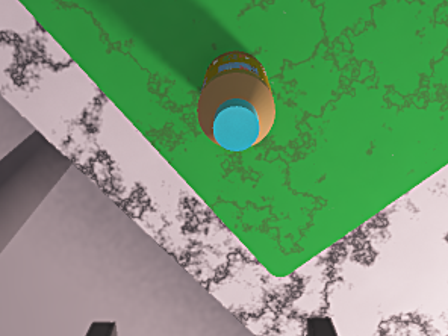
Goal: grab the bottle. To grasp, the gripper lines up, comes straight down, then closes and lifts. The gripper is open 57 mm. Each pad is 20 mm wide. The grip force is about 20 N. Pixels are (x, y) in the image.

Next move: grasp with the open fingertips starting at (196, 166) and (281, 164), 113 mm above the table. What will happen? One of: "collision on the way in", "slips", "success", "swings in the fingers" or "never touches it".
never touches it
